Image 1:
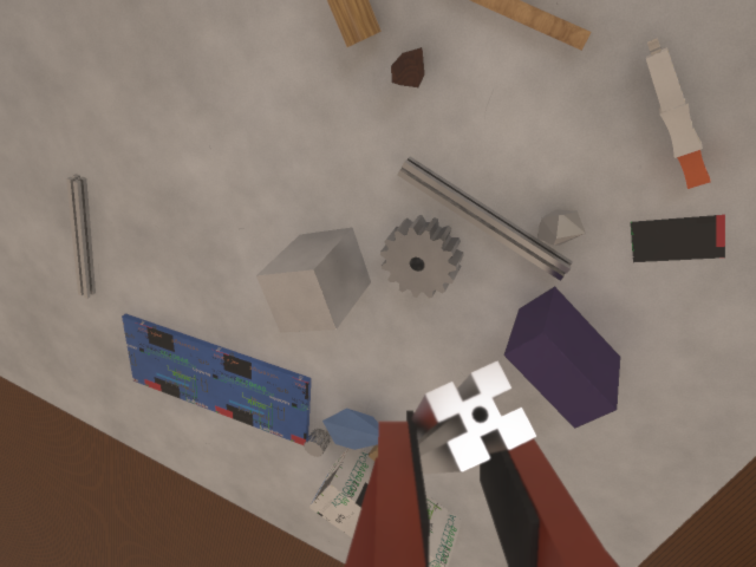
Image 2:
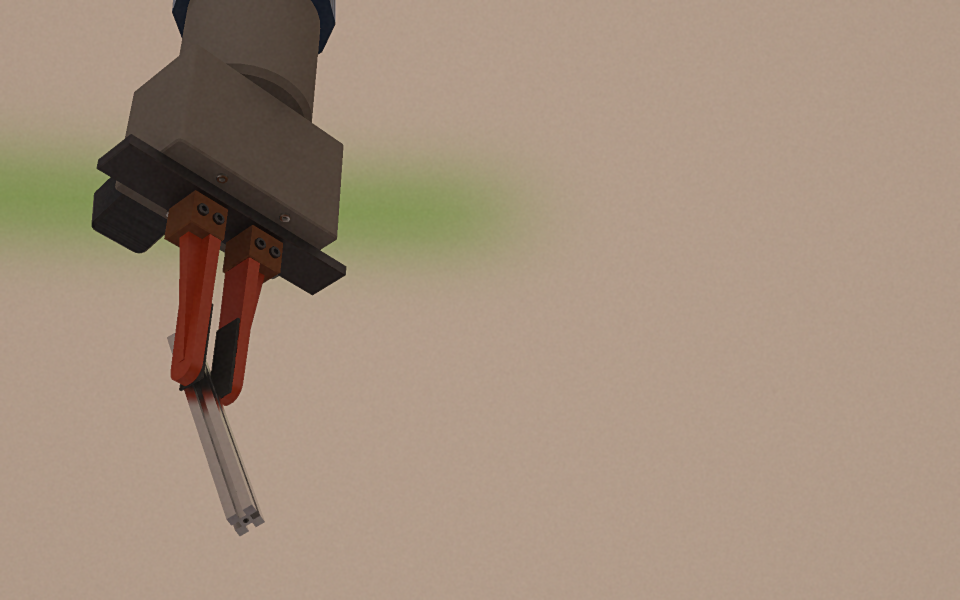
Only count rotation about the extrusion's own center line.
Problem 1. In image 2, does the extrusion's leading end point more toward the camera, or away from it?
toward
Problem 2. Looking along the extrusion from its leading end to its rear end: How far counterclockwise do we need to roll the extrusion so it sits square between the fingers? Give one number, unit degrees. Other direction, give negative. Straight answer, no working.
24
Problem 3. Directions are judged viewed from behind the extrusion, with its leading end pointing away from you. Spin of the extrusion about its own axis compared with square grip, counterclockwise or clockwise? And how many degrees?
24 degrees counterclockwise
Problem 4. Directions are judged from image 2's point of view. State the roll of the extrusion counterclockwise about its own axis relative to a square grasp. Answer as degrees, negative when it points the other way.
-24
